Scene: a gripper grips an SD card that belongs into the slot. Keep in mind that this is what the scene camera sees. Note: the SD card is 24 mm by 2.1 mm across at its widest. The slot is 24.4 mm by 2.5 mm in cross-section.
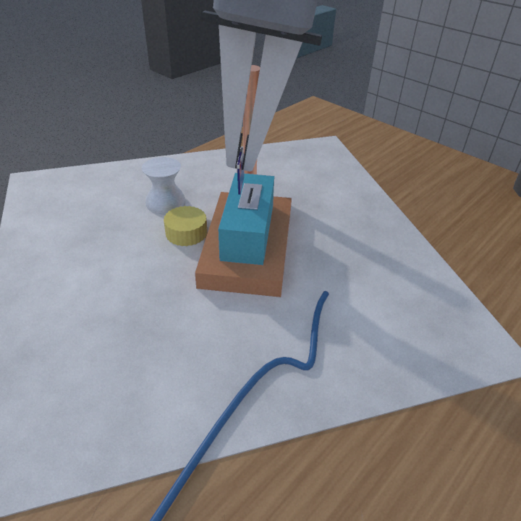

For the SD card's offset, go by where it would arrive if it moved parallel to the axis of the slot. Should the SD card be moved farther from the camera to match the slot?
No
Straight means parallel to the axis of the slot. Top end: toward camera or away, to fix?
away
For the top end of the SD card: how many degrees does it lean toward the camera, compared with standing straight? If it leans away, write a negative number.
+9°
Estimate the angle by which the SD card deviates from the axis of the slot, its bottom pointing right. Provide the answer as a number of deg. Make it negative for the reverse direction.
+2
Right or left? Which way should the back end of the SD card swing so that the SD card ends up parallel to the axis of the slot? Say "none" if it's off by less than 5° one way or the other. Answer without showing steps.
none
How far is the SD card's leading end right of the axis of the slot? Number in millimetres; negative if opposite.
-8
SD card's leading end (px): (241, 185)
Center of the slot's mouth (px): (250, 195)
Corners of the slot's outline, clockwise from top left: (250, 187), (253, 188), (250, 203), (247, 203)
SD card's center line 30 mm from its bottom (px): (240, 157)
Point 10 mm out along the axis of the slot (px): (250, 185)
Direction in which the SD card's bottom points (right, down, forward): [0.00, 0.64, 0.77]
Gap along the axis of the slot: 9 mm
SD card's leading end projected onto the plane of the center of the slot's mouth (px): (241, 193)
